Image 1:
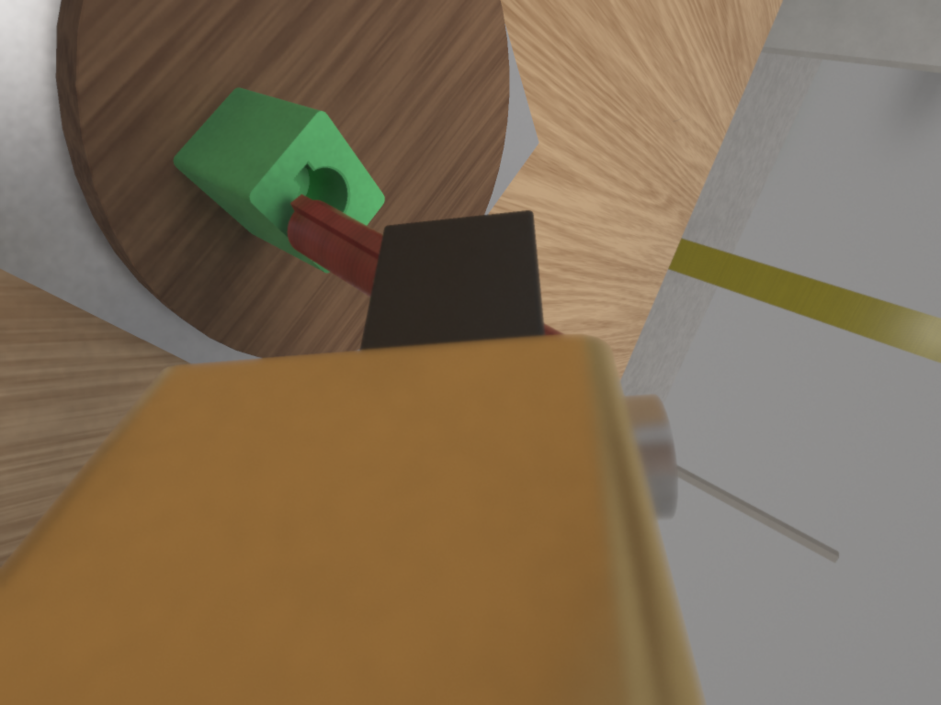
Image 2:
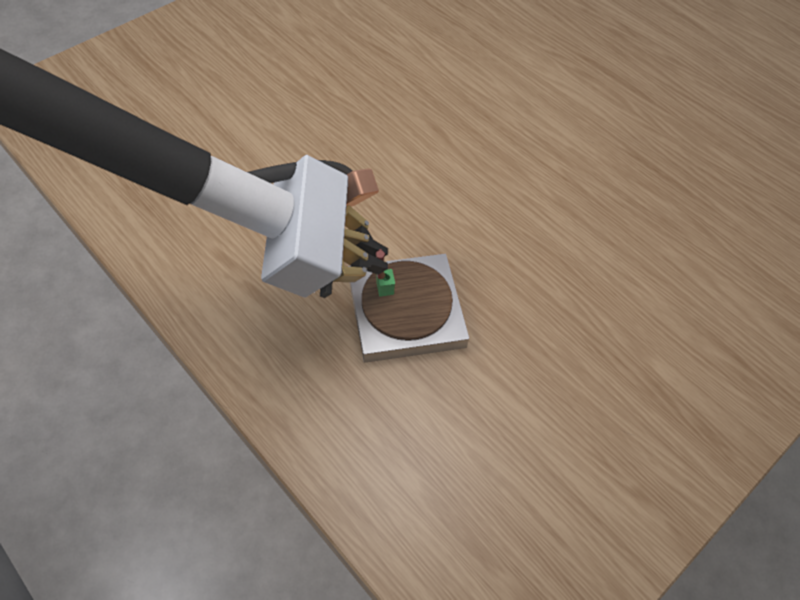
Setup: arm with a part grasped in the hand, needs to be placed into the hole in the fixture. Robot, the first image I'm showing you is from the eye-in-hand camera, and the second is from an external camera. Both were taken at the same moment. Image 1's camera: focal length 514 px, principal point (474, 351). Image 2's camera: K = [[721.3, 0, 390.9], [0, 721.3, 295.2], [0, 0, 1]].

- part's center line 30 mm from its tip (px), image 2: (380, 259)
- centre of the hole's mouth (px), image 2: (385, 277)
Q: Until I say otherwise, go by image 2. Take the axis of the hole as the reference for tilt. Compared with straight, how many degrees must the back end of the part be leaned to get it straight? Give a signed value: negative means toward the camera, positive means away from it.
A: +5°
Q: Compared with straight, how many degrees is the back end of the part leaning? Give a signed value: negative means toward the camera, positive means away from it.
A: -5°
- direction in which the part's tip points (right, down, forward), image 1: [-0.76, -0.48, 0.43]
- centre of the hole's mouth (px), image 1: (325, 198)
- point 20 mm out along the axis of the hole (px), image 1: (434, 244)
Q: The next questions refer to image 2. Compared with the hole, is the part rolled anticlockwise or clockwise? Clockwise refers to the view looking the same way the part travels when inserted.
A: clockwise
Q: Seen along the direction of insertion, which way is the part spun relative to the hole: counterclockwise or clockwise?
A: It's spun clockwise.
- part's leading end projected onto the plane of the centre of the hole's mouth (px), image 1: (301, 222)
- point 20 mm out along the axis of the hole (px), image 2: (386, 264)
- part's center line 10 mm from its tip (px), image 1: (363, 258)
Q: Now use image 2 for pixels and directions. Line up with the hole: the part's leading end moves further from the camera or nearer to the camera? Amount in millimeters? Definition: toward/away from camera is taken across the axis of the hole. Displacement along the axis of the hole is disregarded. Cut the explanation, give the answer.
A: further, 0.3 mm
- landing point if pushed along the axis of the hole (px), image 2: (380, 277)
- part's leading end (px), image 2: (380, 276)
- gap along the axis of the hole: 2.3 mm
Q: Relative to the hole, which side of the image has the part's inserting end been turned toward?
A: Right
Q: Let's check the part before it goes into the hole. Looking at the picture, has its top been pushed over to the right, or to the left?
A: Left
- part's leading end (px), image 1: (311, 227)
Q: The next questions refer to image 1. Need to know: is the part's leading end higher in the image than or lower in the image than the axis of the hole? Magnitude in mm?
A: lower, 4.1 mm
